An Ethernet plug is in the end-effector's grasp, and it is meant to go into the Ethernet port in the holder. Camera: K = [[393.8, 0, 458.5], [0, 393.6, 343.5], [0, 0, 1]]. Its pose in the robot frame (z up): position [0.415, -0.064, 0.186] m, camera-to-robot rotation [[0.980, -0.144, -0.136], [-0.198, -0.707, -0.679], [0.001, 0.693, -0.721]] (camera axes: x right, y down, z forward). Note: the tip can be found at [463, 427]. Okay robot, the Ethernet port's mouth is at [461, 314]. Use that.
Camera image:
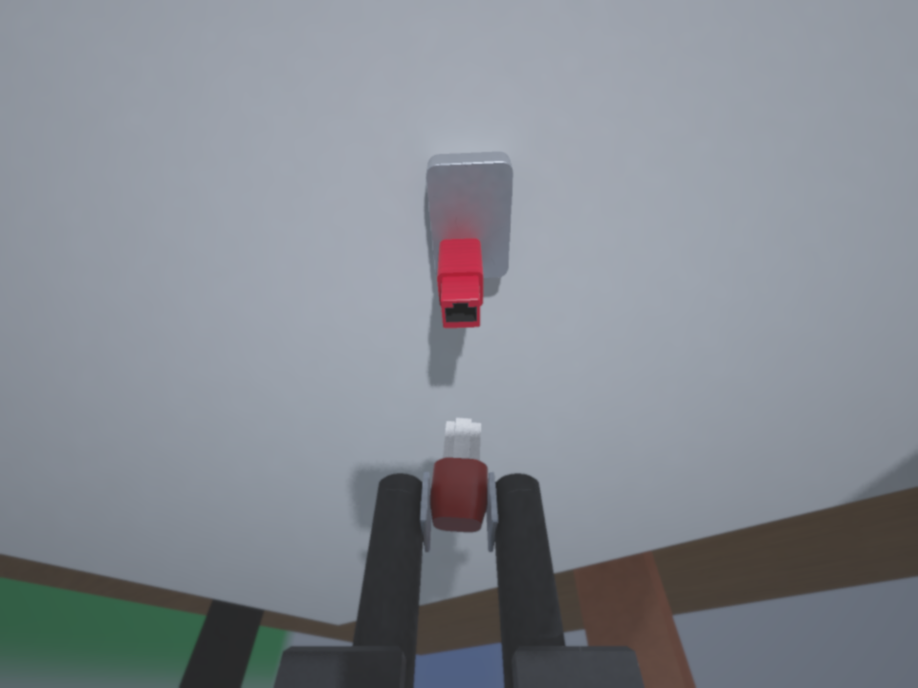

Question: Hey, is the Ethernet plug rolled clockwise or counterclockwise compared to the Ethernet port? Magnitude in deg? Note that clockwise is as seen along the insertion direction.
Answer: clockwise, 2.4°
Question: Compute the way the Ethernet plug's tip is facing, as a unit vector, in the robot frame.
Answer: [0.07, -0.01, -1.00]
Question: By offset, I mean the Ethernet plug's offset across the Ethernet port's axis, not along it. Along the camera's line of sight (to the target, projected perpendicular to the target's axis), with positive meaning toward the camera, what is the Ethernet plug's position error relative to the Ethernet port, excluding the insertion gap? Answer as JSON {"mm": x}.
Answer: {"mm": -13.1}
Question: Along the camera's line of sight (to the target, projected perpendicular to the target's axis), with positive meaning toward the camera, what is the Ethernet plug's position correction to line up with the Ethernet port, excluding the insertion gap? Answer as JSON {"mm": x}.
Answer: {"mm": 13.1}
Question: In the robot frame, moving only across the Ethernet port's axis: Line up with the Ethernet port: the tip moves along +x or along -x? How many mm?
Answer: +x, 1.9 mm
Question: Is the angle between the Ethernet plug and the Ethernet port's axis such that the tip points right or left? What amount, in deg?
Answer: right, 3.9°
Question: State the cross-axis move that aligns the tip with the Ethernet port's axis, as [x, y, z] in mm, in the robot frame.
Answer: [1.9, 12.9, 0.0]
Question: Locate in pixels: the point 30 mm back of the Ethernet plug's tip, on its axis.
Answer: [457, 515]
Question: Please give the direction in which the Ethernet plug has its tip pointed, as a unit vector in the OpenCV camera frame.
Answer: [0.07, -0.70, 0.72]
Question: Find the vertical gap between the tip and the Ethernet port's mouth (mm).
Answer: 44.6 mm
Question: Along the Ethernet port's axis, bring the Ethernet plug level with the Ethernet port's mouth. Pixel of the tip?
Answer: [462, 338]
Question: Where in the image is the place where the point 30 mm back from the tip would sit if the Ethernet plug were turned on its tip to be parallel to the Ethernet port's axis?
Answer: [464, 515]
